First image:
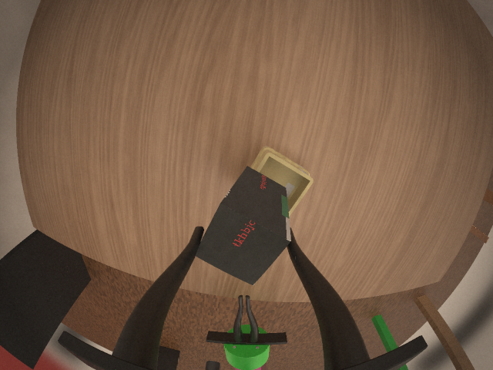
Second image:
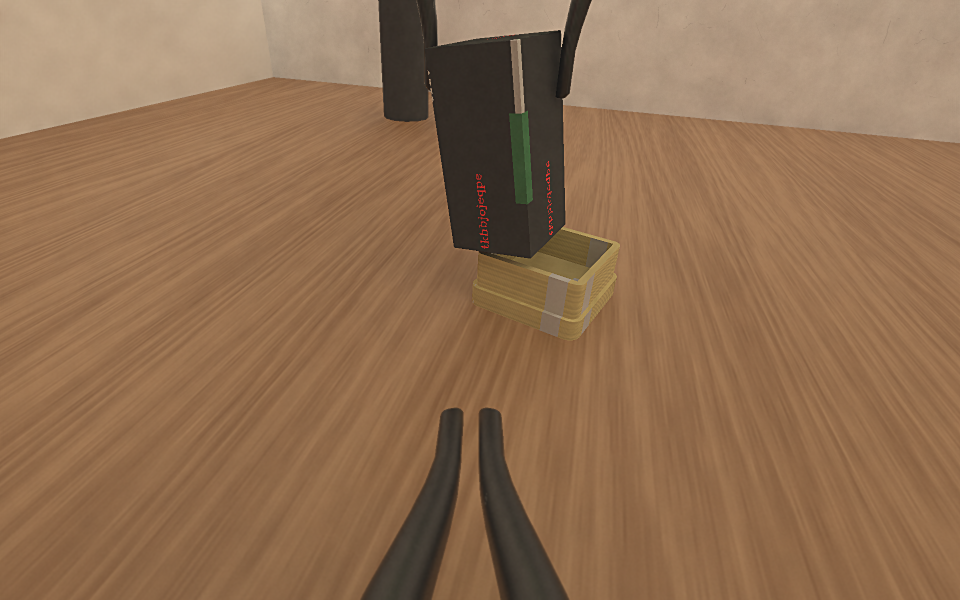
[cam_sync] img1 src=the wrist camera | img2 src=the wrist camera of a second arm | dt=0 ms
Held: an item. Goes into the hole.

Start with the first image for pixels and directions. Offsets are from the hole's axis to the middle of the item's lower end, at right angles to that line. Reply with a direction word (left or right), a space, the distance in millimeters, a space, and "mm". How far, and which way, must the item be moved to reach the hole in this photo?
right 21.0 mm
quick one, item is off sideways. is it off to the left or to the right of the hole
to the left
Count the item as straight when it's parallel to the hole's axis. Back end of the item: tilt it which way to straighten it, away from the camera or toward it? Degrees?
Away from the camera, 4°
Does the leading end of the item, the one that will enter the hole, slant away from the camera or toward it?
away
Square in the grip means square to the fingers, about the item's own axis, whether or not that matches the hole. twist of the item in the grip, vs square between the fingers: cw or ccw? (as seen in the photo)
cw
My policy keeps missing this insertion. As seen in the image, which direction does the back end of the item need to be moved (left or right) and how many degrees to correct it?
Right, 8 degrees
